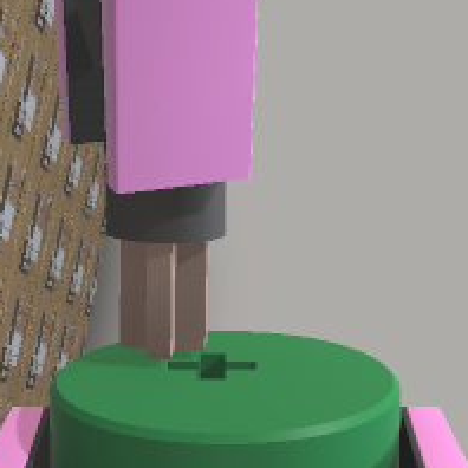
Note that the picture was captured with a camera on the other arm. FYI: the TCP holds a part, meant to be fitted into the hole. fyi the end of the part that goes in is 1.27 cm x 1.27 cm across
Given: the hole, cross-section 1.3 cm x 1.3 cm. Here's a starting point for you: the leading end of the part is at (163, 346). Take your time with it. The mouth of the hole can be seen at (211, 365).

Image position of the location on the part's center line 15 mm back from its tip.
(164, 247)

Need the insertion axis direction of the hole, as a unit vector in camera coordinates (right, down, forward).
[0.00, 0.99, 0.15]

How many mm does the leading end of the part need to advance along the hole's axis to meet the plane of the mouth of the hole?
1.6 mm

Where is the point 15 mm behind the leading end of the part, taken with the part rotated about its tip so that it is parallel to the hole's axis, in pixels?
(162, 247)

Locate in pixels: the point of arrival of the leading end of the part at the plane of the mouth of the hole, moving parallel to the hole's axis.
(163, 356)

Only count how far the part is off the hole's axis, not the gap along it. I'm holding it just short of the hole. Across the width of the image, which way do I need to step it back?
To the right.

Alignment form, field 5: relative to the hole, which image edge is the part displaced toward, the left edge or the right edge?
Left edge

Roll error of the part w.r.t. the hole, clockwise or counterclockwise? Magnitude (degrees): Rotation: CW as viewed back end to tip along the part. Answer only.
4.0° clockwise

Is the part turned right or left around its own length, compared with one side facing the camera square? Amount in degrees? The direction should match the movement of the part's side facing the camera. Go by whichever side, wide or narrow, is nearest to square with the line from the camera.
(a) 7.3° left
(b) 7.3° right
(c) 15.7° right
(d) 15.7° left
a

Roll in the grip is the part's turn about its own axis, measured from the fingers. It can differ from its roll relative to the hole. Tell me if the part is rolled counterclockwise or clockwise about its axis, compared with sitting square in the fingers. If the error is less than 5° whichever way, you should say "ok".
Clockwise

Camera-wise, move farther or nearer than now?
Nearer

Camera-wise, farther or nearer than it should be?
Farther
